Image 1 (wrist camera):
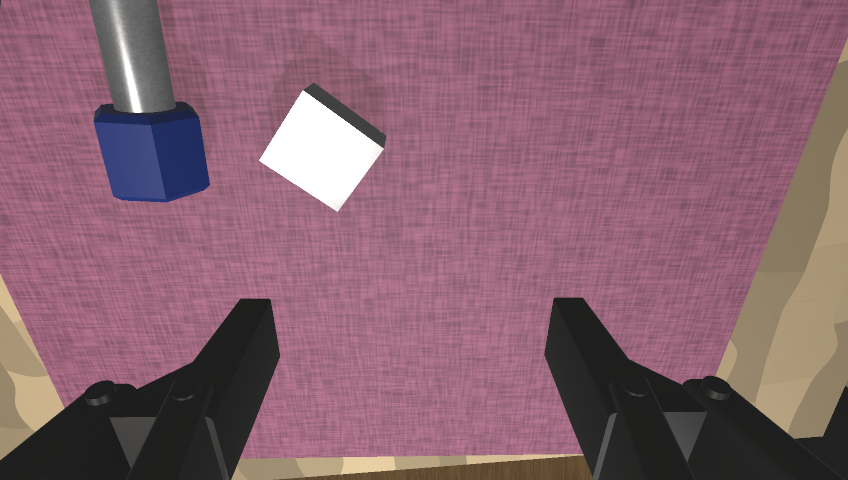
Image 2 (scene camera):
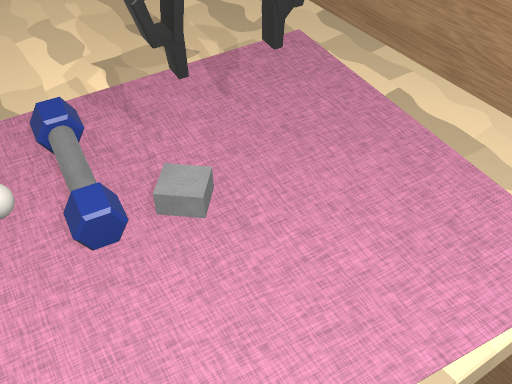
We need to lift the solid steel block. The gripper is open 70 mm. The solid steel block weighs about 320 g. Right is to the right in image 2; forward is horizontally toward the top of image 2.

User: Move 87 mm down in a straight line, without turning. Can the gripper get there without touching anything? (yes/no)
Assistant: yes
